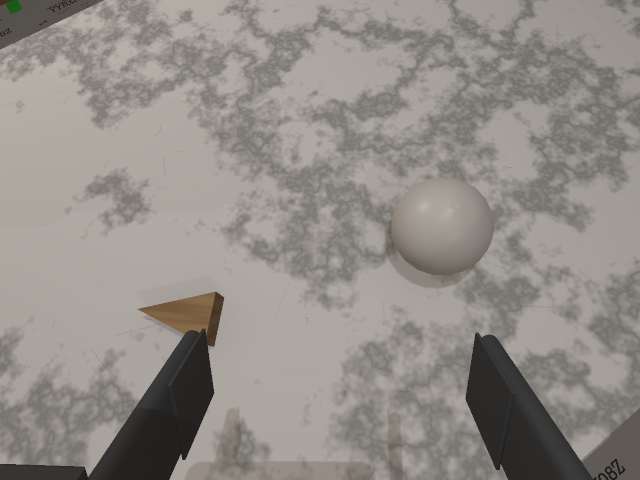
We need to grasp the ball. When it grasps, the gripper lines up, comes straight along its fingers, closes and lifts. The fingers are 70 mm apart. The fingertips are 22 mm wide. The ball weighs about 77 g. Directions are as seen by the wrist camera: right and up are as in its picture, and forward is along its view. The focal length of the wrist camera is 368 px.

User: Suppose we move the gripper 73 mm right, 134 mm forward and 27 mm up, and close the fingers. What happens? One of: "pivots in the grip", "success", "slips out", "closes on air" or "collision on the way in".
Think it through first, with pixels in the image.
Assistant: Open fingertips: (386, 249) and (498, 250)
Their height above the table: 30 mm
Way in: clear.
The fingers overlap it by 22 mm from their tips.
Width at the pads: 58 mm
Once gripped, the pads press on it about 20° from head-on.
Weight: about 77 g
Center of mass: (440, 226)
The pads can hold that.
Answer: success
